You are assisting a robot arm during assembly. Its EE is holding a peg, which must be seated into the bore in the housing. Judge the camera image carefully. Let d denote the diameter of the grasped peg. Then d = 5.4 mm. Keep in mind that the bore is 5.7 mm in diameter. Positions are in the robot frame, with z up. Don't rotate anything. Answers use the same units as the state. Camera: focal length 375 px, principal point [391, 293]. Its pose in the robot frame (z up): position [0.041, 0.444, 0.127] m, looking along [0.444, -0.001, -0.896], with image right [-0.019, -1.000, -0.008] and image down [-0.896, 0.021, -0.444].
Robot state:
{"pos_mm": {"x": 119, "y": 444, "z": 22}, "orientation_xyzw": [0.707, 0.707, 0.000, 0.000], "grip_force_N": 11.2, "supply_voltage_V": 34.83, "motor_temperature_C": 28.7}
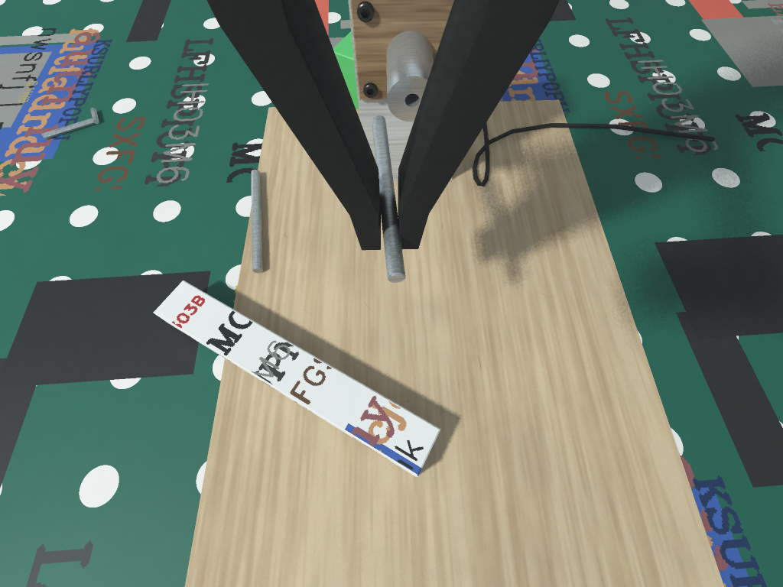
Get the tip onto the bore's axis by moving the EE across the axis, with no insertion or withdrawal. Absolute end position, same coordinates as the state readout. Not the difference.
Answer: {"x": 119, "y": 431, "z": 23}
